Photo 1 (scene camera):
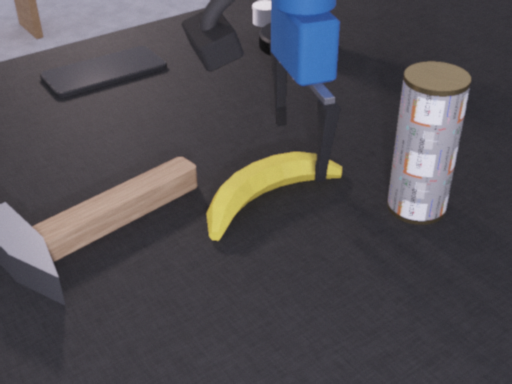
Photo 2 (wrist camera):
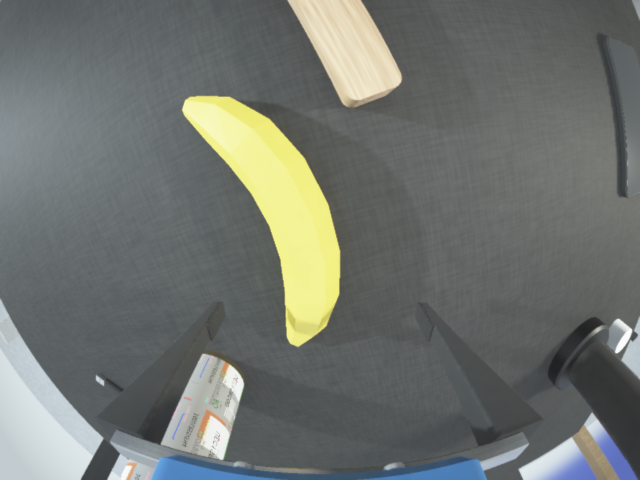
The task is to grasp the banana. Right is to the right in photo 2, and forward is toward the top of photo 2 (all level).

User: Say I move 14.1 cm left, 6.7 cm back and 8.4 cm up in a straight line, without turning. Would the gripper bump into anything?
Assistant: Yes.
